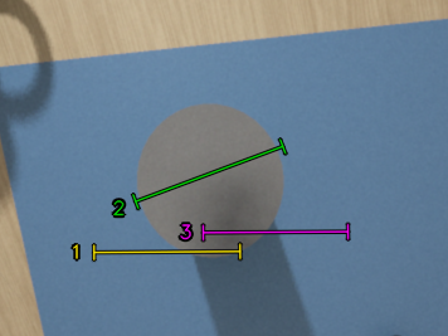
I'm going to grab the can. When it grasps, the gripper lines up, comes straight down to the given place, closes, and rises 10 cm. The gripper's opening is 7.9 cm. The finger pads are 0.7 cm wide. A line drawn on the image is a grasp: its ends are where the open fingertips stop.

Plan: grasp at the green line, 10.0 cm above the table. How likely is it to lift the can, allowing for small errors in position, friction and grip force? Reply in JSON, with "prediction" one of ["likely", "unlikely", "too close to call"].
{"prediction": "likely"}
